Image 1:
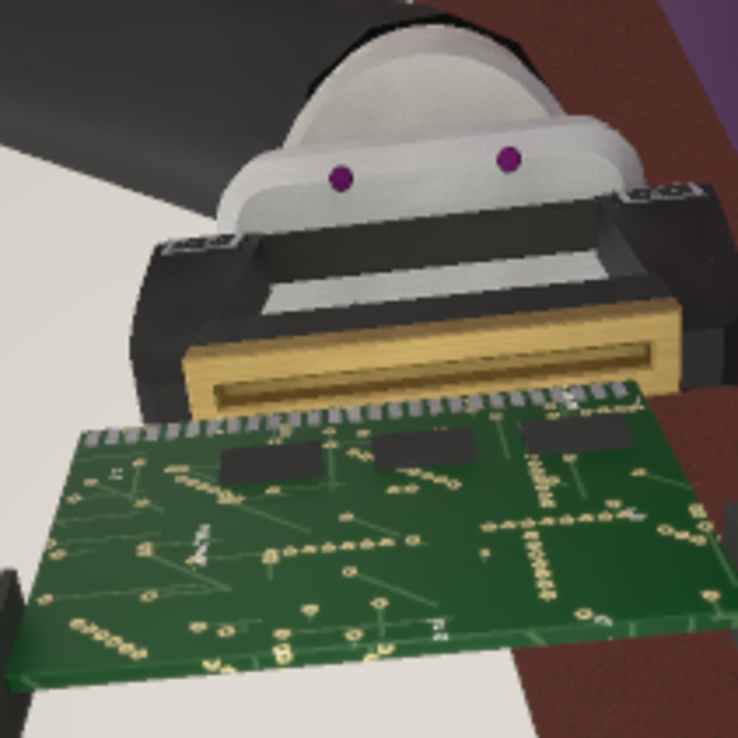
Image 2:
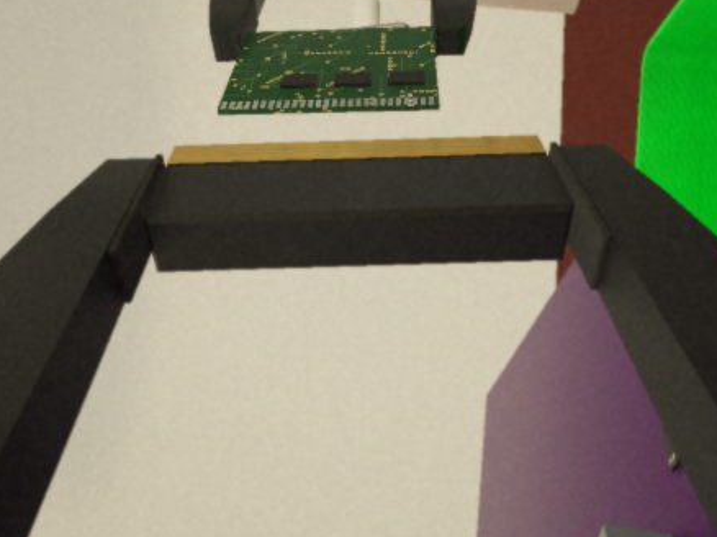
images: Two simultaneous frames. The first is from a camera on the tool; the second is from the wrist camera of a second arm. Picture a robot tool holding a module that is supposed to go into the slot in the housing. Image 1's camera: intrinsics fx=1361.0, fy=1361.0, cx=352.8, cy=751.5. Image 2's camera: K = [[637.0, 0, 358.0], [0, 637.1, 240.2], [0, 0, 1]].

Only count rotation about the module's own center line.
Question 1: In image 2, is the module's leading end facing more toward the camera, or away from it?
Toward
